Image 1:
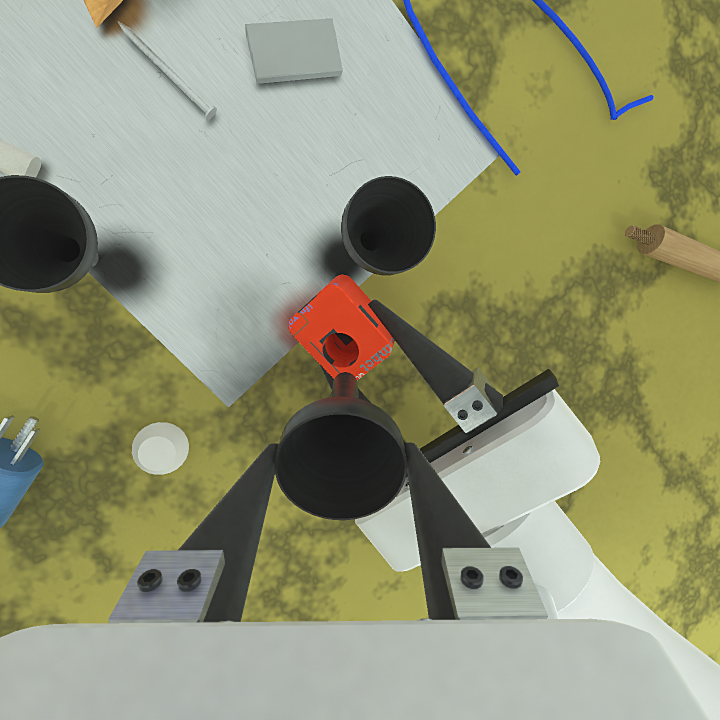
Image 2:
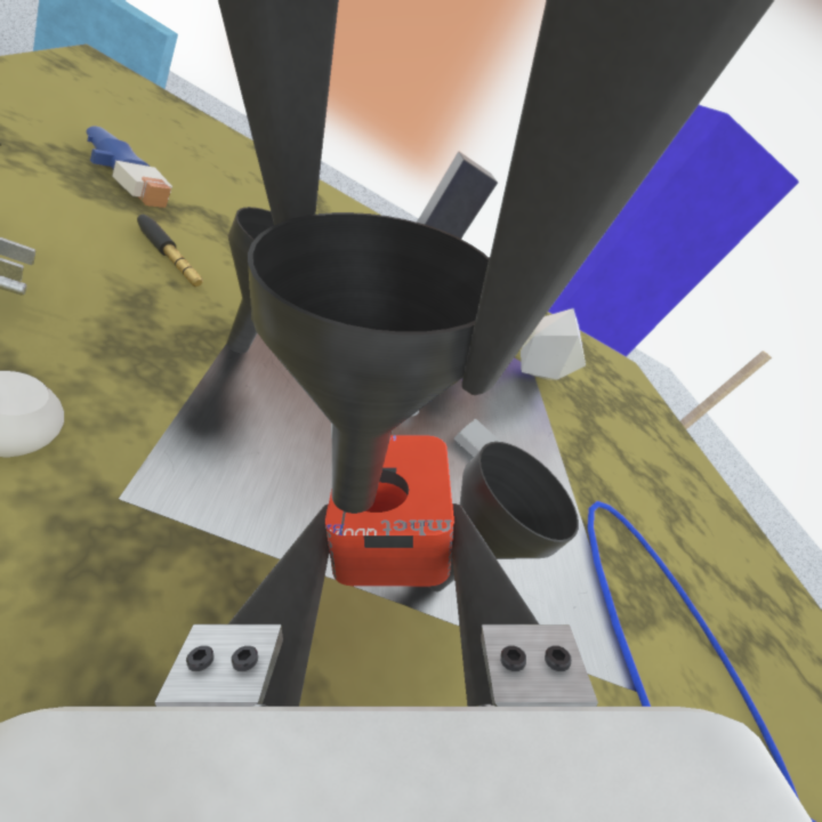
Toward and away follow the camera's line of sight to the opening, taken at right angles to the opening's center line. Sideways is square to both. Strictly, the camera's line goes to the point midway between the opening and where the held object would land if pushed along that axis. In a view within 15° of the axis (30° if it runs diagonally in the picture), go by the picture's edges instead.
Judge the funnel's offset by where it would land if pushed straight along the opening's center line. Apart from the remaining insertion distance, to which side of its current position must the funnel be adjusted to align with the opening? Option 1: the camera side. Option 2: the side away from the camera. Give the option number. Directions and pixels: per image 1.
1

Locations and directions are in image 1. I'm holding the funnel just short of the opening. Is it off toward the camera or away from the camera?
It's off away from the camera.

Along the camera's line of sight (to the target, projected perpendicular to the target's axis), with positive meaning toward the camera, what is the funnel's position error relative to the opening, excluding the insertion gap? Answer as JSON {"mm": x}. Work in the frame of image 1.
{"mm": -8.9}

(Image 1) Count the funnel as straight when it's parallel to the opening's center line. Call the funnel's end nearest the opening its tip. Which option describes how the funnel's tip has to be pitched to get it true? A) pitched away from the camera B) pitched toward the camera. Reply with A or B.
B

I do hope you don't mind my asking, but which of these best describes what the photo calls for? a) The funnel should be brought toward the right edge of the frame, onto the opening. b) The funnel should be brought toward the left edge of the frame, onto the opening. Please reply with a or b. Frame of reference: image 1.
b

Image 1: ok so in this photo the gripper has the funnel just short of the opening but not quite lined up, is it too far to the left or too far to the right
too far to the right

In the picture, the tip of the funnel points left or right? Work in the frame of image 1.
left
